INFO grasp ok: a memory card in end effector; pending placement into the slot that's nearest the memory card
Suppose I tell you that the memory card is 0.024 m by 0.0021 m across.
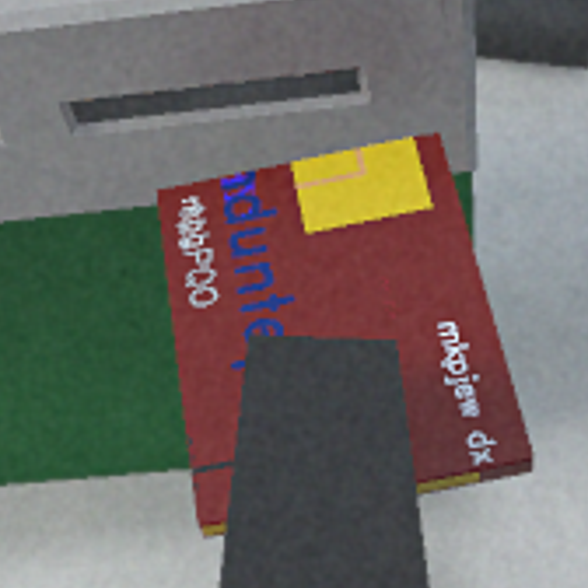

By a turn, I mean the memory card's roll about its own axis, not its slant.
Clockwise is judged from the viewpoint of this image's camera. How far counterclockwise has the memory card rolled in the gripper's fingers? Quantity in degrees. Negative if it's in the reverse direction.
+12
